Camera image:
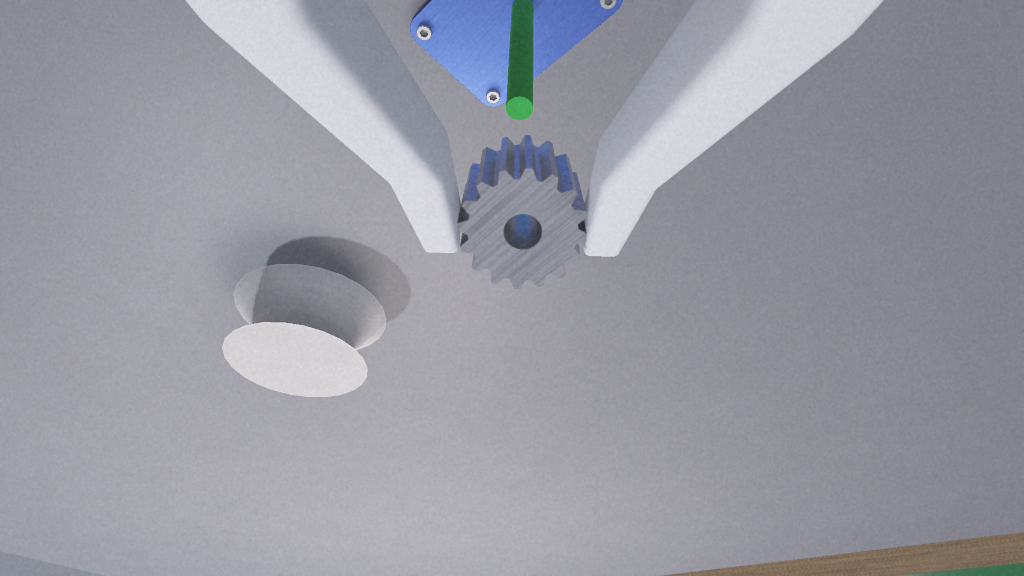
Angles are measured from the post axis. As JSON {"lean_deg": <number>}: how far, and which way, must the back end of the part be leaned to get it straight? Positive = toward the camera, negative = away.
{"lean_deg": -21}
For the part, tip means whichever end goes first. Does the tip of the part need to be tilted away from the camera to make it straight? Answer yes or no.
no
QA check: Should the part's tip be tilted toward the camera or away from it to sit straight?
The tip should be tilted 21° toward the camera.
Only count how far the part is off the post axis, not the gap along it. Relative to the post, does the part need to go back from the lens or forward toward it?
Back from the lens, 1 mm.
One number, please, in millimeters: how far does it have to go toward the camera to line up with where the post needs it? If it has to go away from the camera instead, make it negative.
-1 mm
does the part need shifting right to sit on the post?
no
